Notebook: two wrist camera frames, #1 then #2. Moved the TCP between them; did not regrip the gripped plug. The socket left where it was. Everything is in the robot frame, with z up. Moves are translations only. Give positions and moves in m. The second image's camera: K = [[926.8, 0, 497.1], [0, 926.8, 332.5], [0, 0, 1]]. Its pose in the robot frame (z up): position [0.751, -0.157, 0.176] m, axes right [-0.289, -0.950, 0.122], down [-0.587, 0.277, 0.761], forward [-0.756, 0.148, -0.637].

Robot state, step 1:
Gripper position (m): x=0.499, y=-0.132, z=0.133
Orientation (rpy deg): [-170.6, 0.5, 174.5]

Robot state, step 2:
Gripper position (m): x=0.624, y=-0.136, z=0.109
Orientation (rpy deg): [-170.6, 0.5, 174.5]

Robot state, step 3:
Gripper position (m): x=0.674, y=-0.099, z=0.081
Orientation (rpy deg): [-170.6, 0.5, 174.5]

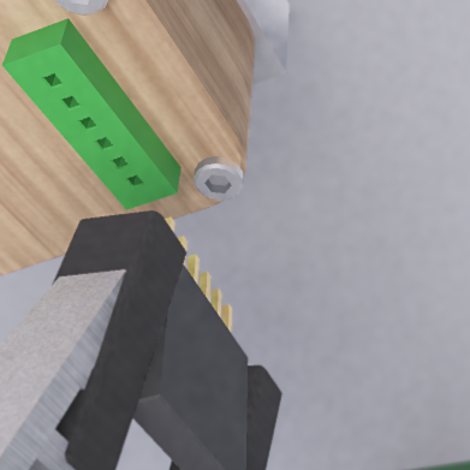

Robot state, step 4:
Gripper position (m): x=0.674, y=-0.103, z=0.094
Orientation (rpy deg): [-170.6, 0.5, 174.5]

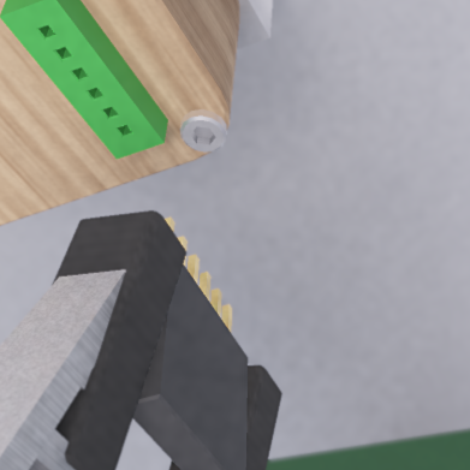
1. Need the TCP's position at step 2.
x=0.624, y=-0.136, z=0.109

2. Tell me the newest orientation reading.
[-170.6, 0.5, 174.5]

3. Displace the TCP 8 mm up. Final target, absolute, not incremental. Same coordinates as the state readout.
x=0.674, y=-0.103, z=0.102
